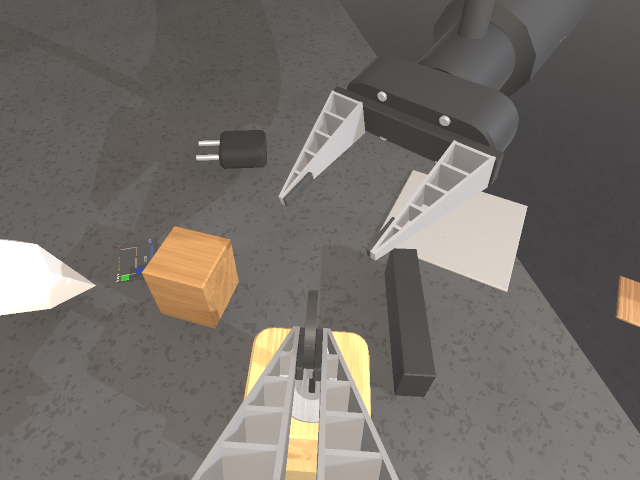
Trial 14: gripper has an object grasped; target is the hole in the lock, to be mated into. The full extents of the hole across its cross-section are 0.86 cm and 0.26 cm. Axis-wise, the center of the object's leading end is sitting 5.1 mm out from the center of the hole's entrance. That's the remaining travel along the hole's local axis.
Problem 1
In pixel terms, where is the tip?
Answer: [309, 371]
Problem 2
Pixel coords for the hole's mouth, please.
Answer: [312, 382]
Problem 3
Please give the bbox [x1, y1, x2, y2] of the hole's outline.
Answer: [308, 371, 316, 393]
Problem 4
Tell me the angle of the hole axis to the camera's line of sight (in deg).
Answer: 22 degrees
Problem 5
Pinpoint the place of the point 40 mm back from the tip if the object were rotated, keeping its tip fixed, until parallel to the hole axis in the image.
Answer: [311, 318]
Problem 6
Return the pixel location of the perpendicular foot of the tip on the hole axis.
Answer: [312, 376]
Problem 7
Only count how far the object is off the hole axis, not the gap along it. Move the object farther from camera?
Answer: No
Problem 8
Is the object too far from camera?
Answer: Yes
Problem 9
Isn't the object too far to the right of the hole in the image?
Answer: No
